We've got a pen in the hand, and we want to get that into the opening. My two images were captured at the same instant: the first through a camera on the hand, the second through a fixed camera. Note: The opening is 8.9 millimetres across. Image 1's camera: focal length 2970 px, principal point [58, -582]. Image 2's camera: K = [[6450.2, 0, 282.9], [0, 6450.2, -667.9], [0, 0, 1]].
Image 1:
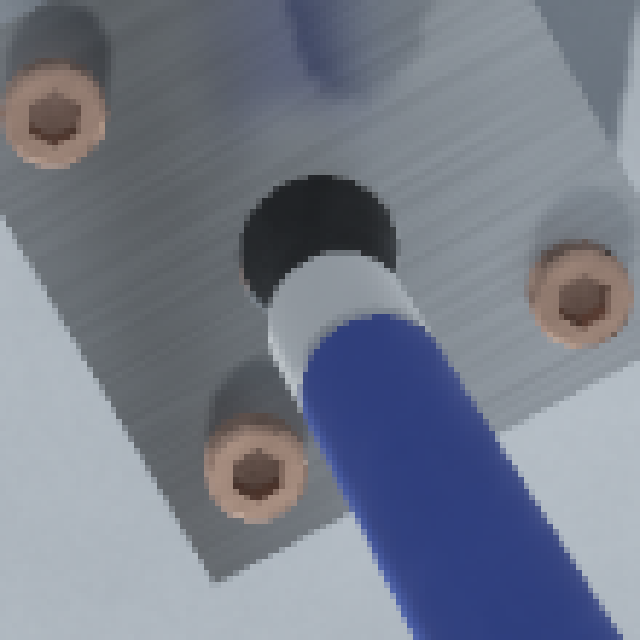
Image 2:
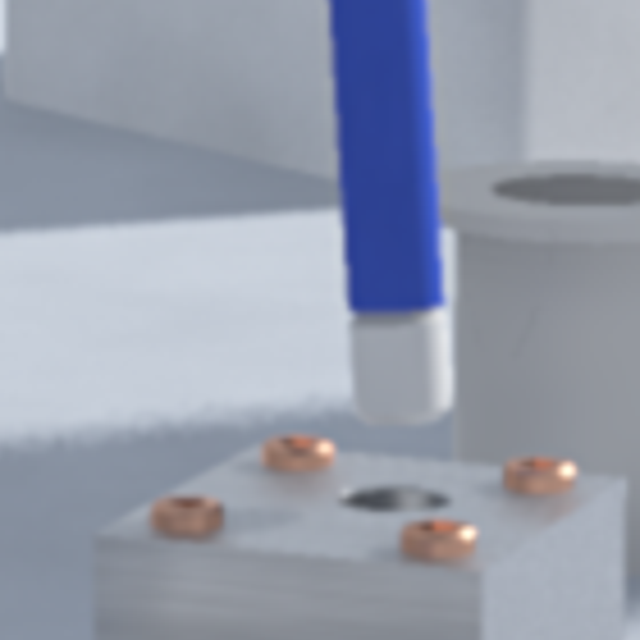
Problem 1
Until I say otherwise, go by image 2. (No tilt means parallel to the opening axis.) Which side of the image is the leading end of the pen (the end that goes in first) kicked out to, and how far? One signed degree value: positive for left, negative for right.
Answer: -4°

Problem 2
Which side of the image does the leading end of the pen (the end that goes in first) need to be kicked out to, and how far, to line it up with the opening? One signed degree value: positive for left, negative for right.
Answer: 4°

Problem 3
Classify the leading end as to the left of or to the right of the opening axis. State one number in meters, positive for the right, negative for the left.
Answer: 0.0006

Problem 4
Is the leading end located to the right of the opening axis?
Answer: Yes

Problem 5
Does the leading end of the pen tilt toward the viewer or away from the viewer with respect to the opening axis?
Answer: Toward

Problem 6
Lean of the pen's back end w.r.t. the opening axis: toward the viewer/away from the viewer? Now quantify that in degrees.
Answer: Away, 5 degrees
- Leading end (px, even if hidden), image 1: [333, 313]
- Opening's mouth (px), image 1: [319, 252]
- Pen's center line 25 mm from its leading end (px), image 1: [463, 545]
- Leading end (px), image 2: [402, 420]
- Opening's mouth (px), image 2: [394, 499]
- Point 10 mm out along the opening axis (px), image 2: [395, 373]
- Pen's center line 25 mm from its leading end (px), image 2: [383, 103]
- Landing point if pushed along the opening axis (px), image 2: [402, 497]
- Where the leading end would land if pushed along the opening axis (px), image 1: [318, 266]

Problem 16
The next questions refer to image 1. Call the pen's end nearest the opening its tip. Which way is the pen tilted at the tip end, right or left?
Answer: Left

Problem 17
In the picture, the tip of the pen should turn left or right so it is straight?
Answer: right

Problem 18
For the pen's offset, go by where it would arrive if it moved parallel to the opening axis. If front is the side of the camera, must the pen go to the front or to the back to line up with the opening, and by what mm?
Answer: To the front, 0.8 mm.
